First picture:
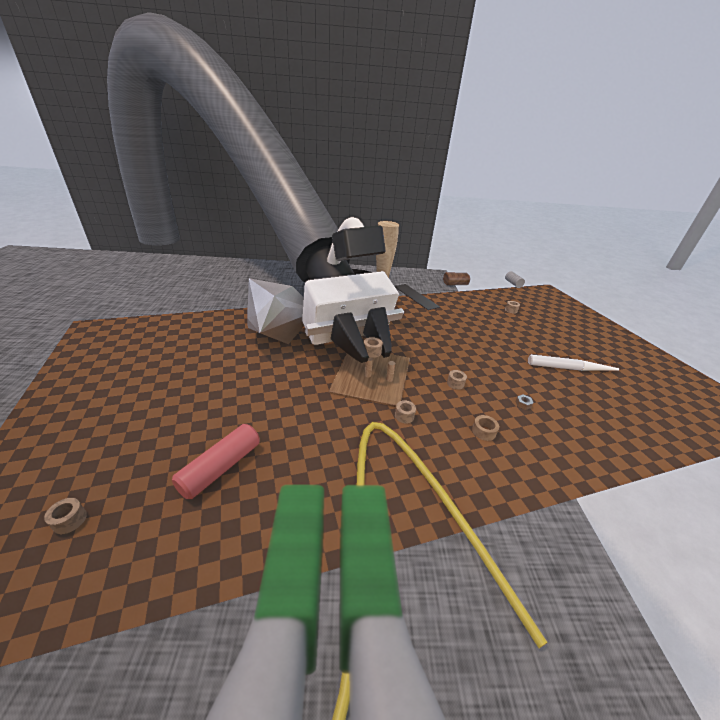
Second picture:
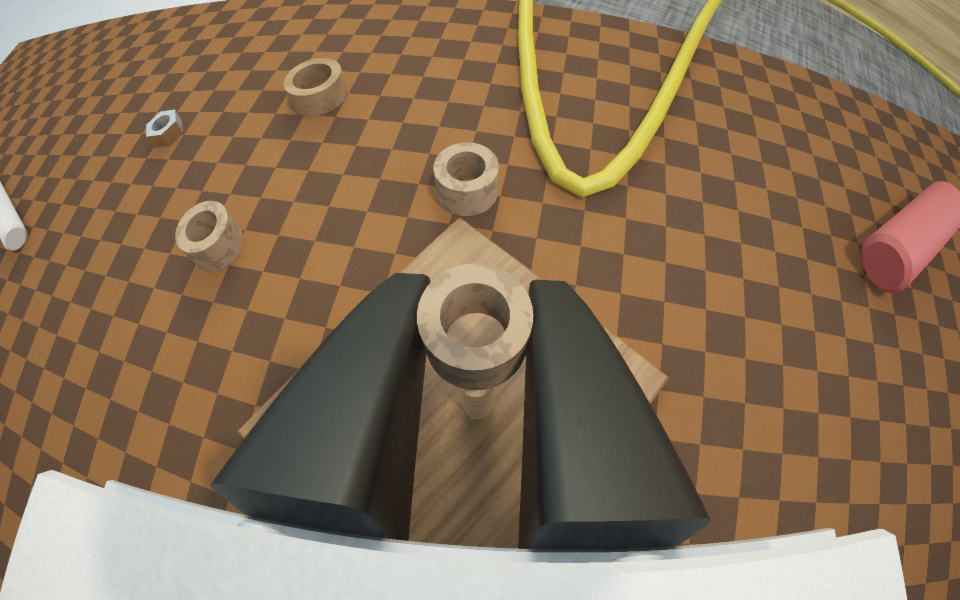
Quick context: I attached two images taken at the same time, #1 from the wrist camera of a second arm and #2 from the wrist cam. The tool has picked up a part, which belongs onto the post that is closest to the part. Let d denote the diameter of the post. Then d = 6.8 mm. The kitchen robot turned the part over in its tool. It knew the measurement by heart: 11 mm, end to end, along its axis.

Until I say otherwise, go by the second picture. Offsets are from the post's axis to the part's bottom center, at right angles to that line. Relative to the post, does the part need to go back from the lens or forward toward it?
Forward toward the lens, 3.8 mm.
